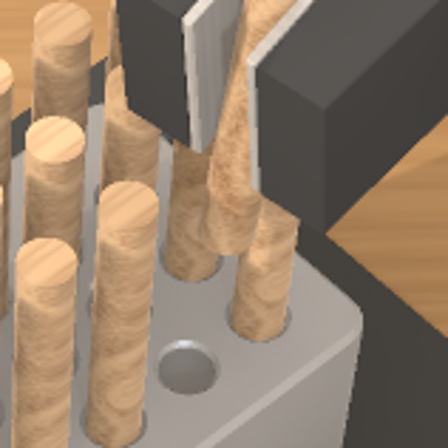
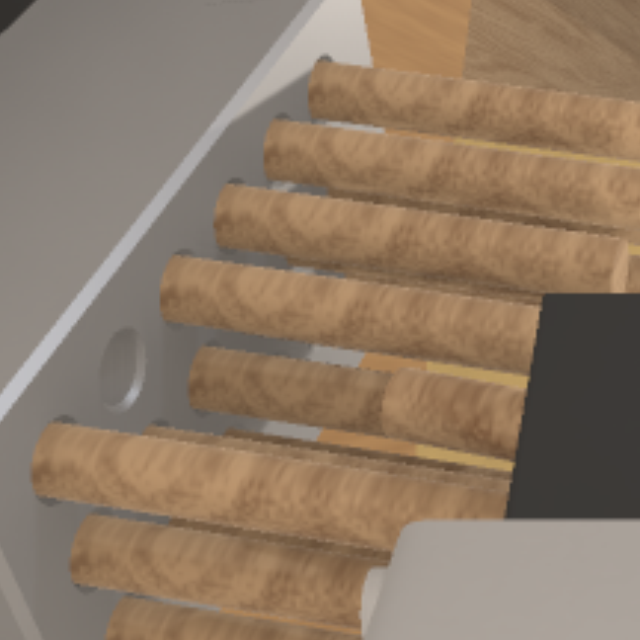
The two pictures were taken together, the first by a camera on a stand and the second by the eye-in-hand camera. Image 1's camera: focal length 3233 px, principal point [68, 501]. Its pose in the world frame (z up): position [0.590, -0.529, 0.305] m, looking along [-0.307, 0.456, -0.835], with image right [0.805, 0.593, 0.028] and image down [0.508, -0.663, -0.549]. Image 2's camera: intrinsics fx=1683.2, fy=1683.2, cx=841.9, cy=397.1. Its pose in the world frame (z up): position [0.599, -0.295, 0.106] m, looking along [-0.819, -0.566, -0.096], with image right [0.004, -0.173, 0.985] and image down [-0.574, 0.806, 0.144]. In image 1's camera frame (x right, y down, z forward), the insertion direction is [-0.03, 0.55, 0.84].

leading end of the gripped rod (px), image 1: [226, 232]
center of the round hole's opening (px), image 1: [186, 367]
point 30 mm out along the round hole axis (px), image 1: [205, 181]
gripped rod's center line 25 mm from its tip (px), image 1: [264, 54]
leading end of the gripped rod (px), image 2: [398, 402]
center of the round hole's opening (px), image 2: [123, 370]
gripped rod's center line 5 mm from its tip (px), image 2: [459, 414]
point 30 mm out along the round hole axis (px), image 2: [489, 425]
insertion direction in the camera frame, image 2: [-0.98, -0.14, 0.10]
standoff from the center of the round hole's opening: 23.4 mm
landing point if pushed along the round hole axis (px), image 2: [108, 359]
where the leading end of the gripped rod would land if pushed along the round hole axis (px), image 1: [210, 374]

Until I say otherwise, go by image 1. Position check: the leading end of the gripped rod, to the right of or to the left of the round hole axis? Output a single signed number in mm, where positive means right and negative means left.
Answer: 2.4

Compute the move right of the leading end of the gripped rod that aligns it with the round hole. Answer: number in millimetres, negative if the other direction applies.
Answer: -2.4

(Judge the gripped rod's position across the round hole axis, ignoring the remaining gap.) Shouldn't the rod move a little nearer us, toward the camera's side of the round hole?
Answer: No

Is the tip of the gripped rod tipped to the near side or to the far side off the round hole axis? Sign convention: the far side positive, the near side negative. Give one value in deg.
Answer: -2

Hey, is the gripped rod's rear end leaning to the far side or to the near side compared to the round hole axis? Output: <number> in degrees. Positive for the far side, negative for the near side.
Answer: 2

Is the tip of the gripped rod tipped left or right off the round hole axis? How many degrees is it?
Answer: left, 4°
